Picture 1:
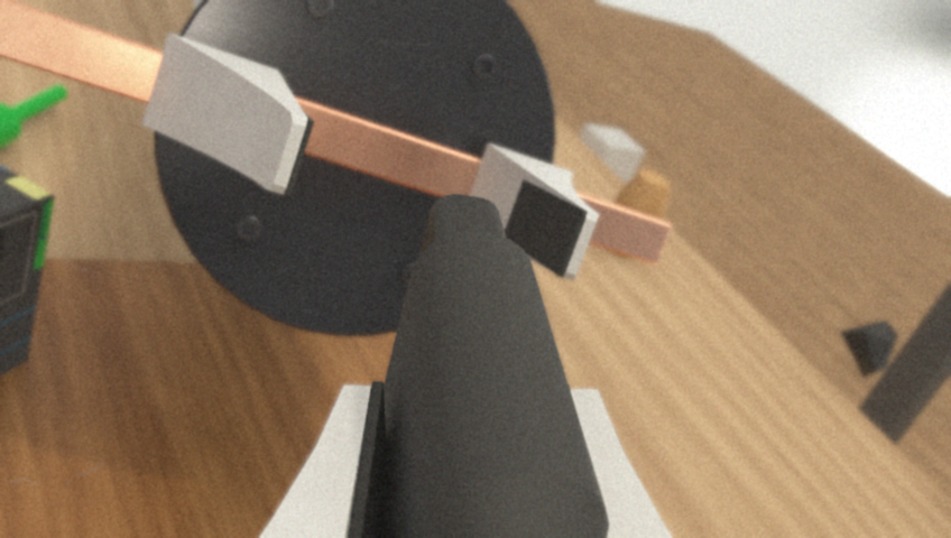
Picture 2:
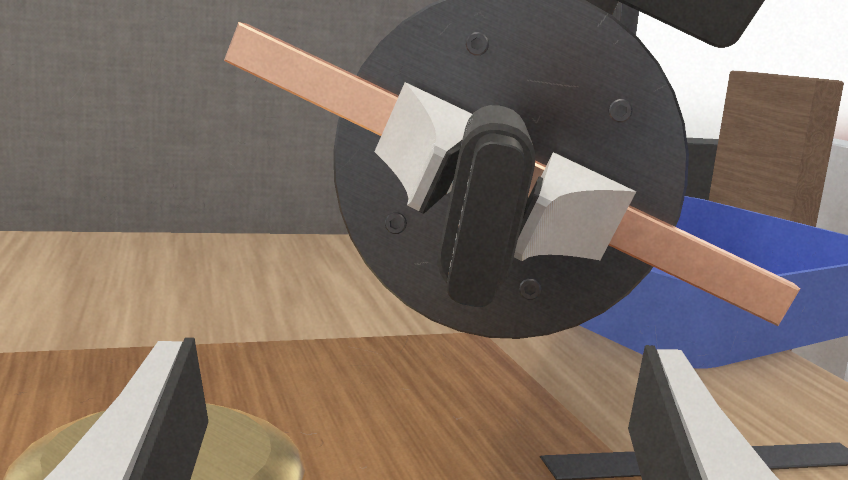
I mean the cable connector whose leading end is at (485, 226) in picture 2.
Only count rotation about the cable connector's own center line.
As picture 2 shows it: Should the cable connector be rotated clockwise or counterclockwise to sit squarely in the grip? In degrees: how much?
Clockwise, 13°
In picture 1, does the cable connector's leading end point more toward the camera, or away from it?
Away
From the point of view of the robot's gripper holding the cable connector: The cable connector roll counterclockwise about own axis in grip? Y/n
No
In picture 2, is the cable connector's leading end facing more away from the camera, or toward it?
Toward
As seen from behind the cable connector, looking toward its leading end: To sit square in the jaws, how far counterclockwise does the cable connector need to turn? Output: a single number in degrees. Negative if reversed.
+13
